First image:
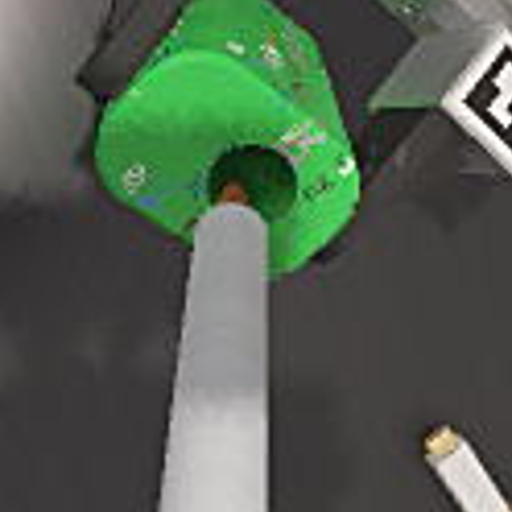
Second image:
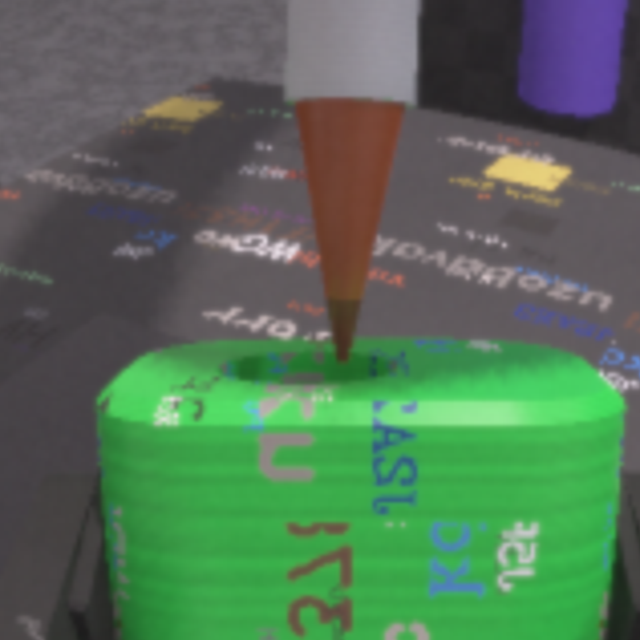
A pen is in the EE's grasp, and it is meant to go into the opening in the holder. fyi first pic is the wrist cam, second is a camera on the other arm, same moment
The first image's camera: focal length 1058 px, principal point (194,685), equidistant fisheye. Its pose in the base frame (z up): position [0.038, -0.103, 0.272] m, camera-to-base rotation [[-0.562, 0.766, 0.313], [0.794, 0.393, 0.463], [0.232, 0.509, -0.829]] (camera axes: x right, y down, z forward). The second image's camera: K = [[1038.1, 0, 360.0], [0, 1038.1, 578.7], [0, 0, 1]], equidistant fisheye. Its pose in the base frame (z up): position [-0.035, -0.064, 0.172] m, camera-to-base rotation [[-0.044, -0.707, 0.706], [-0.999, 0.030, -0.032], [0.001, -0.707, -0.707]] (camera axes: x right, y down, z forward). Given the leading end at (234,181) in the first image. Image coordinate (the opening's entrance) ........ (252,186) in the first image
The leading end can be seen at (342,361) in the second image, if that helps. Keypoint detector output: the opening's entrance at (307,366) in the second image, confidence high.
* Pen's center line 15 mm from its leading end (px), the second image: (349,138)
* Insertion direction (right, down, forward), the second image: [0.00, 0.93, 0.38]
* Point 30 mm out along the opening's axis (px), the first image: (260,290)
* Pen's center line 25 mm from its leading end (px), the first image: (229,263)

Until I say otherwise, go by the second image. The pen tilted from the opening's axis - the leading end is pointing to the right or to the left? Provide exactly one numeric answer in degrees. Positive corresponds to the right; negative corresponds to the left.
-2

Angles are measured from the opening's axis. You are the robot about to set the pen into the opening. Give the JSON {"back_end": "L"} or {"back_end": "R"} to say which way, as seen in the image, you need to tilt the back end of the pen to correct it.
{"back_end": "L"}
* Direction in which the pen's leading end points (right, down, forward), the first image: [0.06, -0.76, 0.65]
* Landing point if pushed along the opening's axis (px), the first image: (234,180)
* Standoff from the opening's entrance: 0.2 mm
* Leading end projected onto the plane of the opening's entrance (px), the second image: (342,363)
